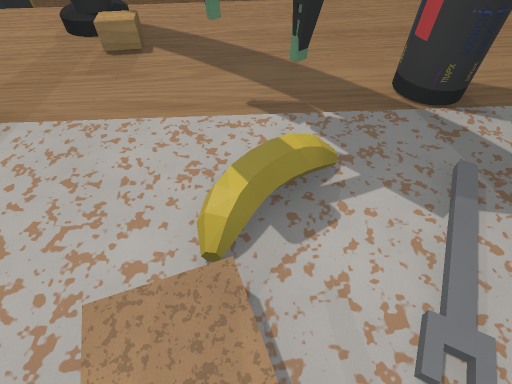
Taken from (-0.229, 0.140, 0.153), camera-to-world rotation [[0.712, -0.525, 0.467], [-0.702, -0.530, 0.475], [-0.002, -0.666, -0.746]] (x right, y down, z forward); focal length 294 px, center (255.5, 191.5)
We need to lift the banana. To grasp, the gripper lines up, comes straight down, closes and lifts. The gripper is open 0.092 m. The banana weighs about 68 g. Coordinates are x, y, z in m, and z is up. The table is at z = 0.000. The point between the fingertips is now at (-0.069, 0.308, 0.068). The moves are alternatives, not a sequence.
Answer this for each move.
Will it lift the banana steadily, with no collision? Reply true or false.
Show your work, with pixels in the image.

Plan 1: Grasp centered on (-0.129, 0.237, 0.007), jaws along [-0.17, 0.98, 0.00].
Open fingertips: (210, 156) and (321, 213)
Their height above the table: 0.007 m
Way in: clear.
The fingers overlap it by 0.022 m from their tips.
Width at the pads: 0.035 m
Once gripped, the pads press on it about 10° from head-on.
Weight: about 68 g
Center of mass: (264, 178), 0.004 m horizontally from the middle of where it's gripped
The pads can hold that.
Answer: true

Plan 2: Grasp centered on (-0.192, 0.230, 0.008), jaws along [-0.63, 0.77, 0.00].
Open fingertips: (114, 236) and (271, 251)
Their height above the table: 0.008 m
Way in: clear.
The fingers overlap it by 0.011 m from their tips.
They meet a corner or a slope.
That's too steep for friction to hold.
Answer: false

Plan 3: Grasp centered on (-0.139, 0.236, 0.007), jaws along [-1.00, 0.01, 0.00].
Open fingertips: (195, 230) and (296, 158)
Their height above the table: 0.007 m
Way in: a finger hits the banana at (296, 134).
Answer: false

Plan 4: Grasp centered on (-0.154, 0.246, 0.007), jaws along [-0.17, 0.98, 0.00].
Open fingertips: (175, 167) and (284, 228)
Their height above the table: 0.007 m
Way in: clear.
The fingers overlap it by 0.023 m from their tips.
Width at the pads: 0.033 m
Once gripped, the pads press on it about 5° from head-on.
Weight: about 68 g
Center of mass: (264, 178), 0.023 m horizontally from the middle of where it's gripped
The pads can hold that.
Answer: true

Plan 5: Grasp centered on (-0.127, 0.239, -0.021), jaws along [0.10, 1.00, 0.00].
Open fingertips: (225, 171) and (302, 245)
Their height above the table: -0.021 m
Way in: a finger hits the table at (227, 151).
Answer: false
